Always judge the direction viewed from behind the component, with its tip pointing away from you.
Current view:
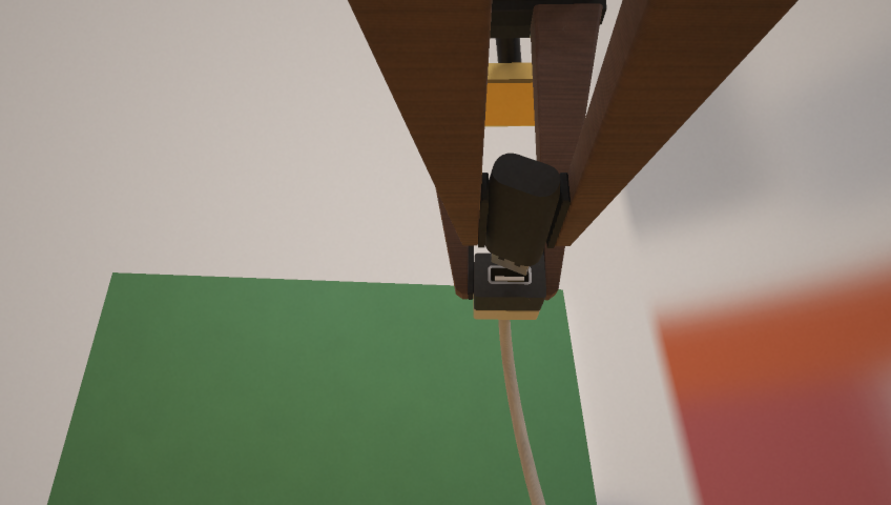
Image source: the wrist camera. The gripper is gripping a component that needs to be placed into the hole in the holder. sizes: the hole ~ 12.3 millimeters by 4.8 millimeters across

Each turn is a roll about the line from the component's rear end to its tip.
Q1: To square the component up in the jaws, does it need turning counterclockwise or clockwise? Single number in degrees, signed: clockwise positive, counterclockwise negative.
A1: -24
